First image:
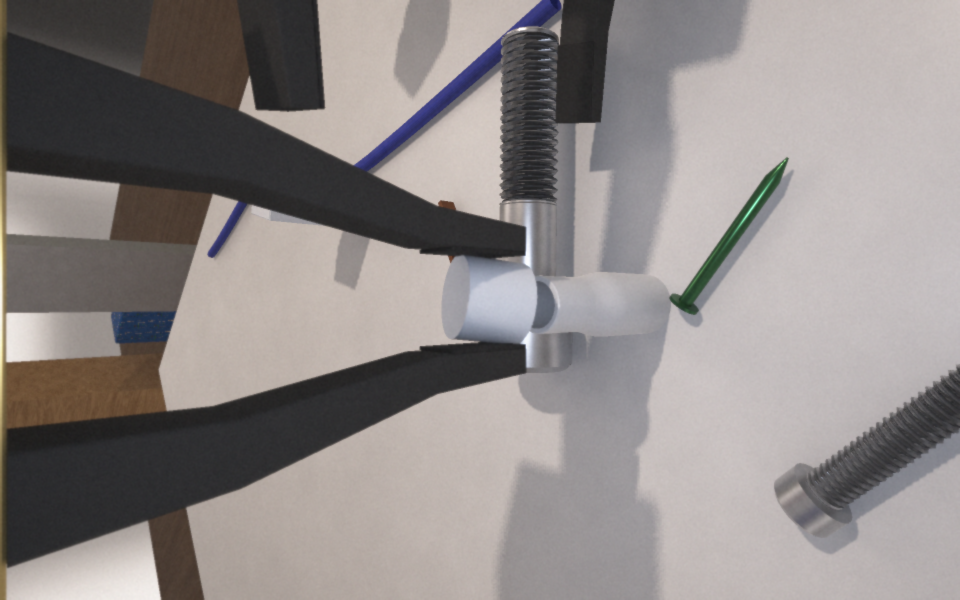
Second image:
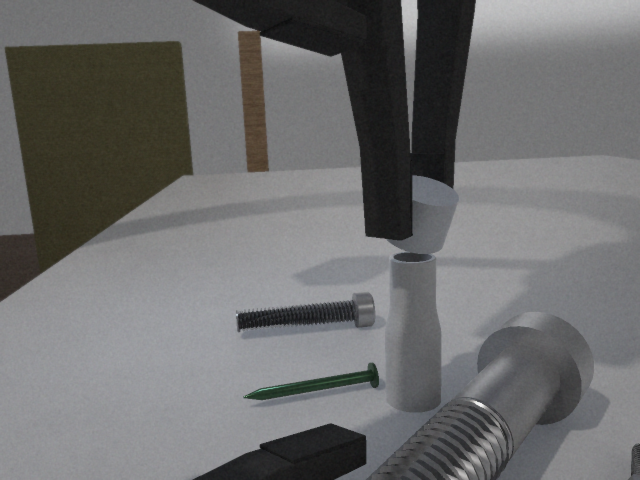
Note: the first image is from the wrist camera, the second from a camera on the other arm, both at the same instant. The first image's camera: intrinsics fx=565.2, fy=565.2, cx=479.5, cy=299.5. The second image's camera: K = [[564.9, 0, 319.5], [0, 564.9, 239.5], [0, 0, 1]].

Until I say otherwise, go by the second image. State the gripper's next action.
Tilt the held piece's rear end 15° left and 16° farther from the camera, pivoting on its leading end. Then guide it straight on.
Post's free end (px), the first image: [536, 304]
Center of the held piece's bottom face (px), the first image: [518, 304]
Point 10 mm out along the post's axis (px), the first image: [508, 305]
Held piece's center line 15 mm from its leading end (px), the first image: [461, 297]
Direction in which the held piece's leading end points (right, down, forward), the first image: [0.93, 0.11, 0.36]
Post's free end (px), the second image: [412, 256]
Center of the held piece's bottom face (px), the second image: [411, 237]
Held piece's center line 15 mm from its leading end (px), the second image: [424, 194]
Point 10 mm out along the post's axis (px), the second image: [412, 226]
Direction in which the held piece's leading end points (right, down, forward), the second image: [-0.18, 0.85, 0.50]
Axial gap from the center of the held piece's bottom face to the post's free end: 6.5 mm
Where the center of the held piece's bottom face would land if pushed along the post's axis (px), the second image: [412, 257]
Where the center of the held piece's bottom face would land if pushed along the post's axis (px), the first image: [536, 303]
